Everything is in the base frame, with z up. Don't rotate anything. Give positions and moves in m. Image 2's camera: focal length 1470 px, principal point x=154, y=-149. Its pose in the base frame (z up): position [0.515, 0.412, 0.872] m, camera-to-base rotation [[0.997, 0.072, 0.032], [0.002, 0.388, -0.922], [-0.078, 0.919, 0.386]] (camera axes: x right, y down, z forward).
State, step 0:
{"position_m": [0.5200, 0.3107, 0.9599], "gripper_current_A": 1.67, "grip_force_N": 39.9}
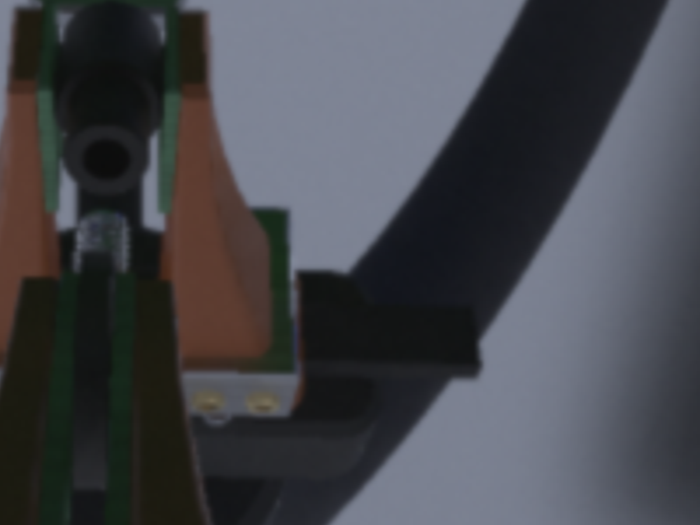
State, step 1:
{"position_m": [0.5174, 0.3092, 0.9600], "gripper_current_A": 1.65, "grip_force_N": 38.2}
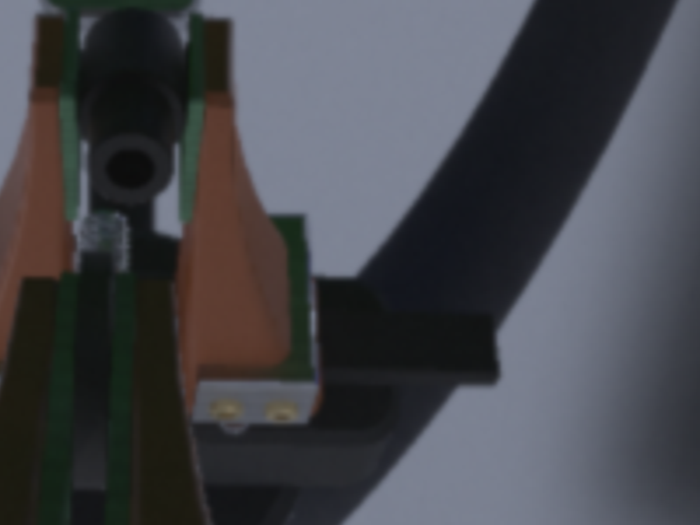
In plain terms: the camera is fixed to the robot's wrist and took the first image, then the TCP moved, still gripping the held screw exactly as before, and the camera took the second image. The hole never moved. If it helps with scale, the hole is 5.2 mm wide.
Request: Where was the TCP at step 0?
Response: [0.5200, 0.3107, 0.9599]
